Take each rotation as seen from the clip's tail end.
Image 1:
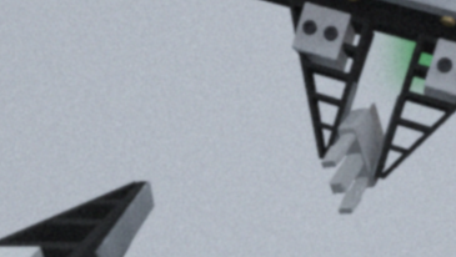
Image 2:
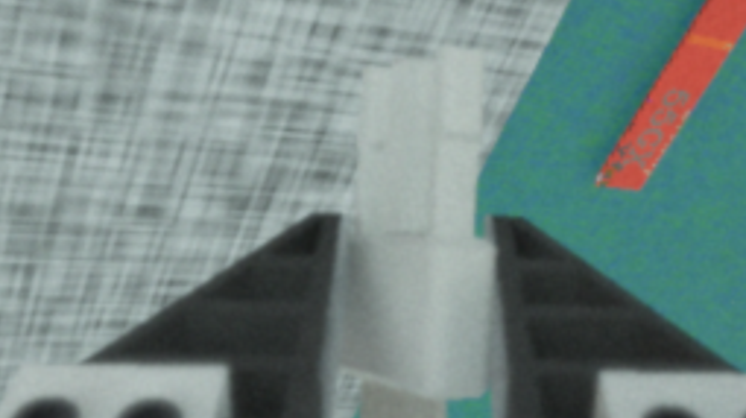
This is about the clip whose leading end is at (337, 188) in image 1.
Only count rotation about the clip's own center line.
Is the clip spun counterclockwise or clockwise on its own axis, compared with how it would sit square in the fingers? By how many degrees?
clockwise, 28.9°
